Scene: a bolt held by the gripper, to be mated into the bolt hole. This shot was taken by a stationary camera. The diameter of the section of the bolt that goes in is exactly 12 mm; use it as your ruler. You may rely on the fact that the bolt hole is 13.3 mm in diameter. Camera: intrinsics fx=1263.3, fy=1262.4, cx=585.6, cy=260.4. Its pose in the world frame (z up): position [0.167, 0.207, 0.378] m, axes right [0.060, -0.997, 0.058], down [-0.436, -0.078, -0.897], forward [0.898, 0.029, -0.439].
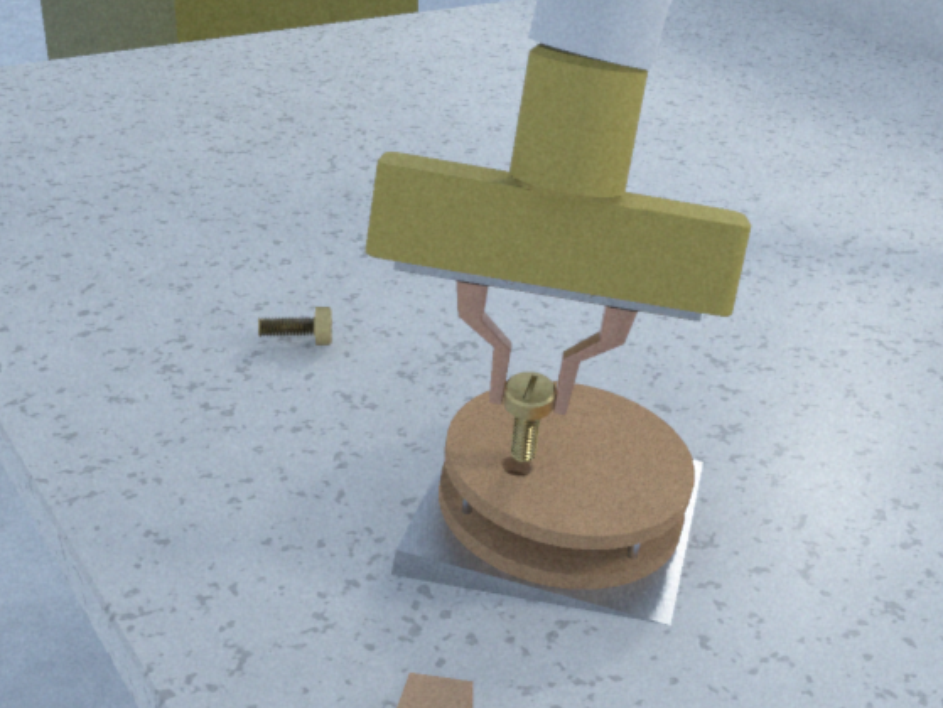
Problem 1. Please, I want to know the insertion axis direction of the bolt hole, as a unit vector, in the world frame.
[0.02, 0.12, -0.99]

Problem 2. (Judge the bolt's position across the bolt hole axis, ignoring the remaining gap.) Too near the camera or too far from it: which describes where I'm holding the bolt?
Too far from it.

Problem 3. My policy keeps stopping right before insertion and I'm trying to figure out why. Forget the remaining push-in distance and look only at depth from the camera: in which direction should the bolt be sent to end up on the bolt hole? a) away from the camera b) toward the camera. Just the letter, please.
b

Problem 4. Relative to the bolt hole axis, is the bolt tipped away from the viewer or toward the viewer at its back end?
Toward

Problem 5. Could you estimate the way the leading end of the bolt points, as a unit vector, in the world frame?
[0.19, 0.06, -0.98]

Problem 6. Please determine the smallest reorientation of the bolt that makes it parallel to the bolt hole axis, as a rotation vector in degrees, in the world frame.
[3, 10, 1]

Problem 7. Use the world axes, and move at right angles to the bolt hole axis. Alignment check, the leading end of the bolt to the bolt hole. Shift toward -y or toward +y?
+y

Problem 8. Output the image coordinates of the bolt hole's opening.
(517,465)

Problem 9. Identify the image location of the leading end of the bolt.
(523,453)

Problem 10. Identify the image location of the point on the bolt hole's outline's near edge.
(515,474)

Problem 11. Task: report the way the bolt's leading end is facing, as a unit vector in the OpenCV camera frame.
[-0.10, 0.79, 0.60]

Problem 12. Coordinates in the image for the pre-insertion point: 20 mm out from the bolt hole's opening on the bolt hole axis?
(523,430)

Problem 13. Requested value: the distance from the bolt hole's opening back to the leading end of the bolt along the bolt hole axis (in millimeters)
4.3 mm

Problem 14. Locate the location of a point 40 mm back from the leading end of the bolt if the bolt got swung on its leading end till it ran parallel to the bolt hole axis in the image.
(537,380)

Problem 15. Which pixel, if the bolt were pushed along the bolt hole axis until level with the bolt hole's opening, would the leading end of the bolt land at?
(522,460)
